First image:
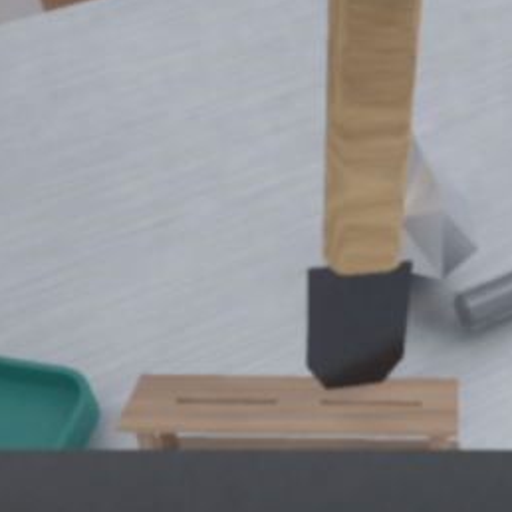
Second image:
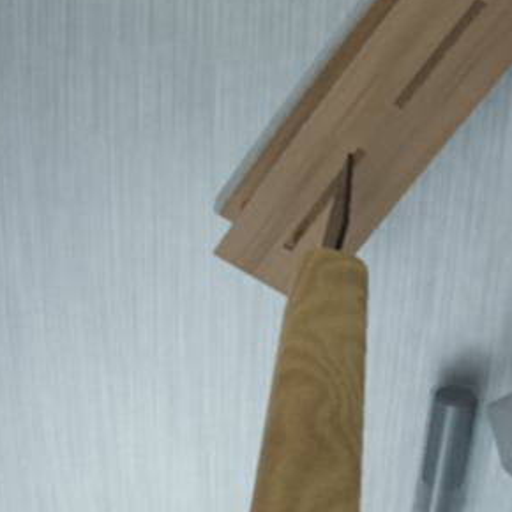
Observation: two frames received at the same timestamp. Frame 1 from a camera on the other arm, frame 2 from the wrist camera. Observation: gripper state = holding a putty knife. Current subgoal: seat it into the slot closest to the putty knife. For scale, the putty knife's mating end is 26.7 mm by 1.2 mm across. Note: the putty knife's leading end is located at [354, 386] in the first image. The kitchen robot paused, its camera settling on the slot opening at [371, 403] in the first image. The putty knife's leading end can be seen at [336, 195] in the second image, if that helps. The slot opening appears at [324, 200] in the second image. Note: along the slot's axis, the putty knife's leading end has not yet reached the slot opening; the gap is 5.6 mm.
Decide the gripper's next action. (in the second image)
Tilt the putty knife's back end 6° right and 3° toward the camera, pivoting on its tip. Twist it 22° clockwise, as seen from its back end. Move the putty knife 3 mm left and 3 mm away from the camera. Then guide it straight in.
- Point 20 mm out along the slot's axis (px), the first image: [367, 338]
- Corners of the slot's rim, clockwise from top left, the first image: [320, 399], [422, 401], [421, 406], [319, 404]
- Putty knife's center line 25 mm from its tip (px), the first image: [358, 305]
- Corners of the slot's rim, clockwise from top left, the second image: [358, 146], [368, 153], [291, 251], [282, 246]
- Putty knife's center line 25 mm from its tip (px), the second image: [329, 256]
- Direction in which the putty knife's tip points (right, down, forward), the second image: [0.07, -0.64, 0.77]
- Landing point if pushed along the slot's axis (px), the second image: [334, 184]
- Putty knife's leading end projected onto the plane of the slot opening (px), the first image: [355, 403]
